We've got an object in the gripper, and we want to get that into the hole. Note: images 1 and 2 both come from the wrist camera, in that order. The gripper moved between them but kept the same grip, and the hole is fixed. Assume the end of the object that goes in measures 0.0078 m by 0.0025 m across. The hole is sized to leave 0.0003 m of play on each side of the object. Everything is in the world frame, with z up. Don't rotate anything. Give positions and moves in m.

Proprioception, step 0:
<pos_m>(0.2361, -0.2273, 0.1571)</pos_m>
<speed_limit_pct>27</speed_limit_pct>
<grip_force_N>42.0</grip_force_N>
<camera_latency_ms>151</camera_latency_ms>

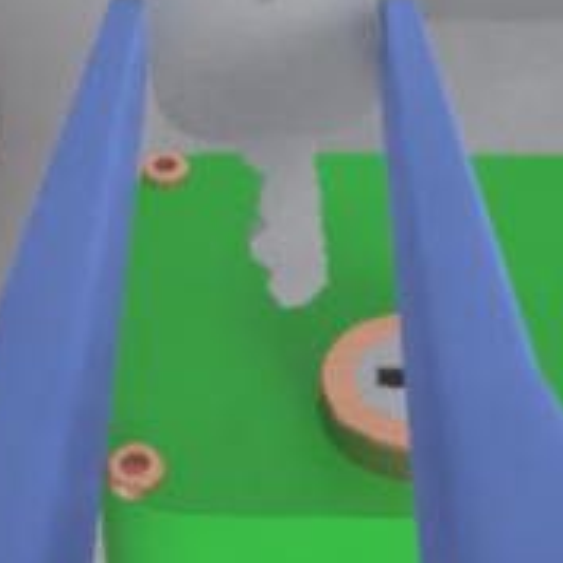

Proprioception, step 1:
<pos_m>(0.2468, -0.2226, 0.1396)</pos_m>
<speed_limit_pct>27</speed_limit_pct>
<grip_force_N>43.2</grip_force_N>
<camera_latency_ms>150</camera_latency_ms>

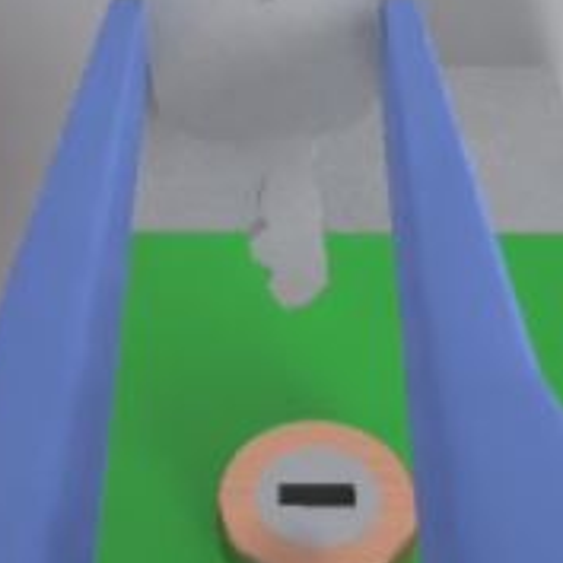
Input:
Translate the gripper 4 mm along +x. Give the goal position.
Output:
(0.2508, -0.2226, 0.1396)
